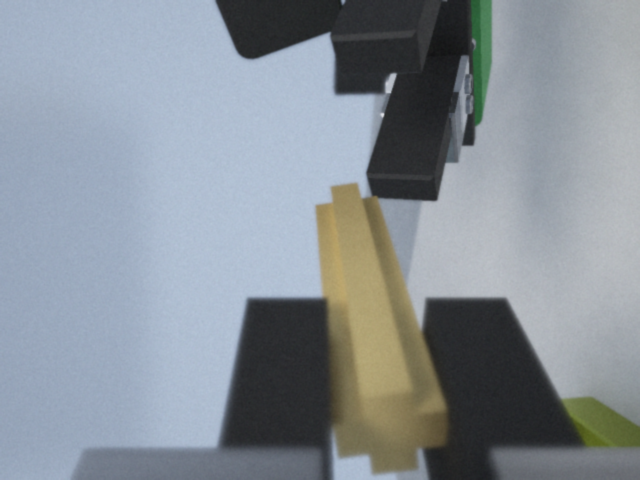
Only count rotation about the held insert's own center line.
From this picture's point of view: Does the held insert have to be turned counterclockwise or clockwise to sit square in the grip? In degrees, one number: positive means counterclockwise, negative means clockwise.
-8.1
